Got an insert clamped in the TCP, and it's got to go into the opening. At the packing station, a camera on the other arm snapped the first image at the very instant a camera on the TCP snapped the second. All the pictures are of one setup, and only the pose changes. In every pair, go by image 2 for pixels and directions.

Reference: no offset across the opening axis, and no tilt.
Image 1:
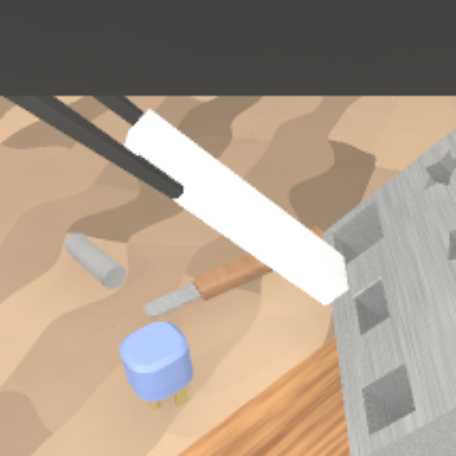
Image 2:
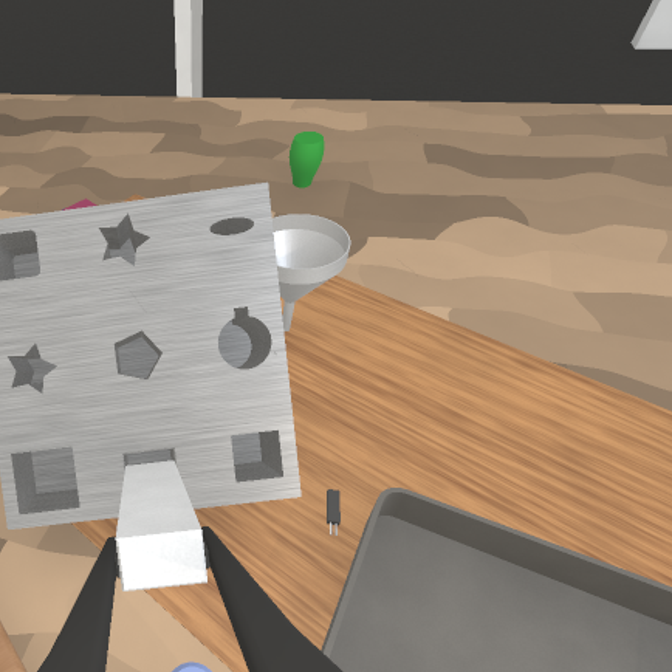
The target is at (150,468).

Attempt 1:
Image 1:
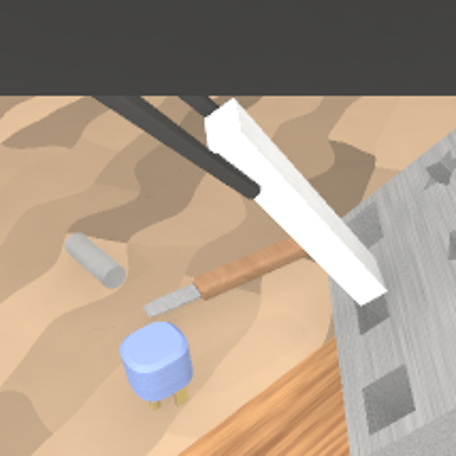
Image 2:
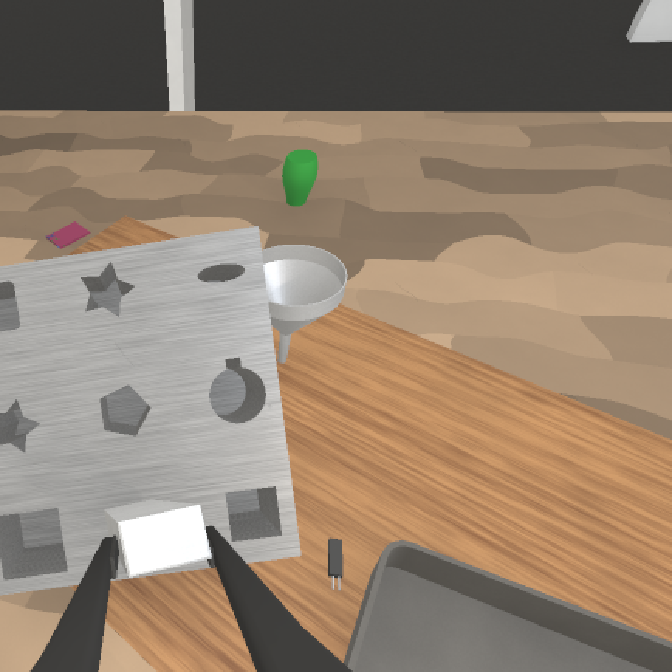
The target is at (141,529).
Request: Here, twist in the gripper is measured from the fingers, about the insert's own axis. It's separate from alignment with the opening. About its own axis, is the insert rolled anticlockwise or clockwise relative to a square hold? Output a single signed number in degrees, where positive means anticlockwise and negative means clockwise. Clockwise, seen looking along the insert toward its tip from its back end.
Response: 5
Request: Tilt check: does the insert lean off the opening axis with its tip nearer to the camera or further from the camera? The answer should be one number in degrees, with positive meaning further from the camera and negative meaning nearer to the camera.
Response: 13
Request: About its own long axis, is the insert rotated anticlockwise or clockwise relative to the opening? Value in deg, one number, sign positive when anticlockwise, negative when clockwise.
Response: 3
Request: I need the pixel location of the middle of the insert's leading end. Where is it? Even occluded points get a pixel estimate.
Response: (130,519)

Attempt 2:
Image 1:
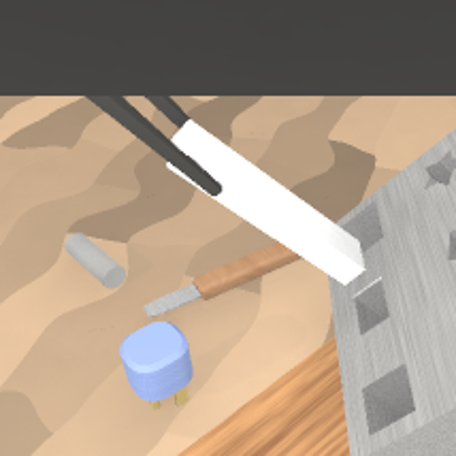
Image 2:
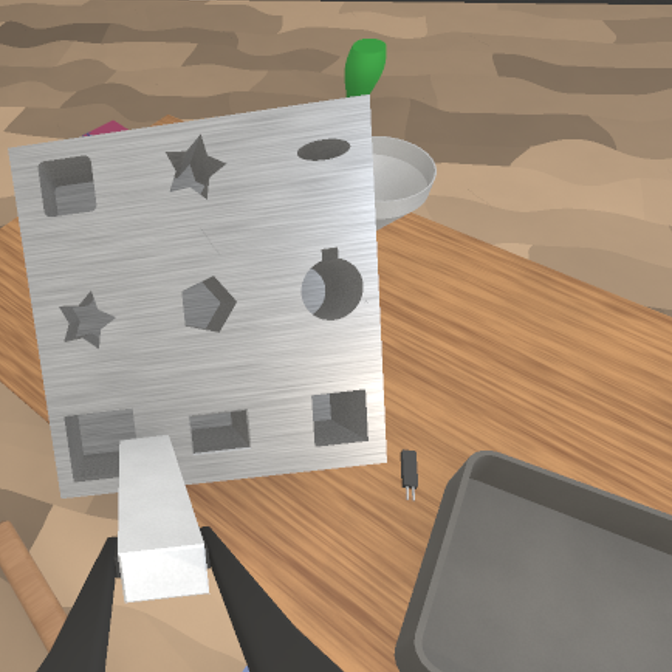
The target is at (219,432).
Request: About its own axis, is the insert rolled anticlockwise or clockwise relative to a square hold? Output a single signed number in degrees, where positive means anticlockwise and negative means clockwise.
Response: 0
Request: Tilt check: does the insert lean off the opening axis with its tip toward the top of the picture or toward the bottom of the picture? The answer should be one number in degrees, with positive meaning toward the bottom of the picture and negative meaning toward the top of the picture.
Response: -1
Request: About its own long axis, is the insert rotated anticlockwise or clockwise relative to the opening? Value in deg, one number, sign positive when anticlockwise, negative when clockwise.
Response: 0
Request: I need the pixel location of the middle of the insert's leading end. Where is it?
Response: (145,452)
